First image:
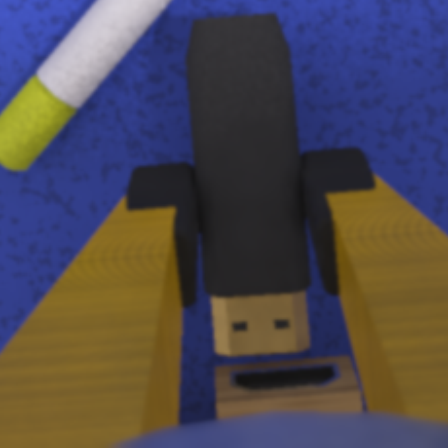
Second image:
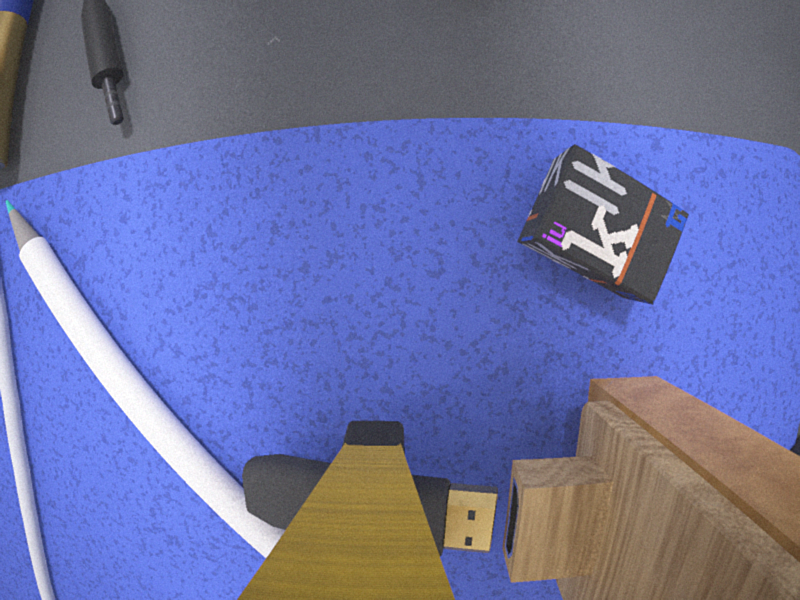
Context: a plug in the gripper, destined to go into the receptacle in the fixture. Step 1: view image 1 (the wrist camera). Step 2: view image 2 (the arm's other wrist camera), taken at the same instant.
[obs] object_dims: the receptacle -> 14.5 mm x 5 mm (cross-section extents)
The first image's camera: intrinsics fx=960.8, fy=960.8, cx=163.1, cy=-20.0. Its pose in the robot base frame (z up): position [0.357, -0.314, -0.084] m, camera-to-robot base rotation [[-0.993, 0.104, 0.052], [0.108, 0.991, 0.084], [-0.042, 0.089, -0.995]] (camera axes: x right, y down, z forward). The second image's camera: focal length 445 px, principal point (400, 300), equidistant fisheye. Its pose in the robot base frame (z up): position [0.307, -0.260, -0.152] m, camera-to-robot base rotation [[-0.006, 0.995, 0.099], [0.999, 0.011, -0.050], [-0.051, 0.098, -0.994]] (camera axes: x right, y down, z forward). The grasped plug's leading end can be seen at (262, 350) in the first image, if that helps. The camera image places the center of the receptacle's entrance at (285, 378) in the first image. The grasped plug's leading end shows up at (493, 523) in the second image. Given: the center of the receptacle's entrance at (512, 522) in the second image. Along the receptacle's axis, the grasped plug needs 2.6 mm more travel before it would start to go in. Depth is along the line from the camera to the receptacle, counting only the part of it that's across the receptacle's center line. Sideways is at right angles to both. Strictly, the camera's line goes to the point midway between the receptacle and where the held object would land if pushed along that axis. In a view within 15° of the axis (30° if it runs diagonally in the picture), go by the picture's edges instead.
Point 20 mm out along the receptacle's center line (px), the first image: (271, 245)
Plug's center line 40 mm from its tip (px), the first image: (239, 81)
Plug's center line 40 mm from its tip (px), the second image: (294, 494)
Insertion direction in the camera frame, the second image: [1.00, 0.01, -0.05]
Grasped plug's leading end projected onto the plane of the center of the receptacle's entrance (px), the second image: (507, 523)
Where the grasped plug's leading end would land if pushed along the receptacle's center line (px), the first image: (264, 367)

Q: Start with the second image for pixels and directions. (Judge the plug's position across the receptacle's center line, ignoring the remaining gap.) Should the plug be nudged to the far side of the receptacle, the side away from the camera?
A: No

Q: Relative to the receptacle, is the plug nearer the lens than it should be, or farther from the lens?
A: Farther

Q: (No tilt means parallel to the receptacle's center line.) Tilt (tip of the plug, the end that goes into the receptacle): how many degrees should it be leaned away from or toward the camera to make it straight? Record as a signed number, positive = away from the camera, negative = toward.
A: 7.6°

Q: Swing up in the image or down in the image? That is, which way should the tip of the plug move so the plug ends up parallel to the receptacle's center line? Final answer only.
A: Up

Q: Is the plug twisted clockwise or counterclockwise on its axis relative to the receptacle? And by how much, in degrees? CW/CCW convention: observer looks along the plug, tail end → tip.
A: Clockwise, 0.9 deg
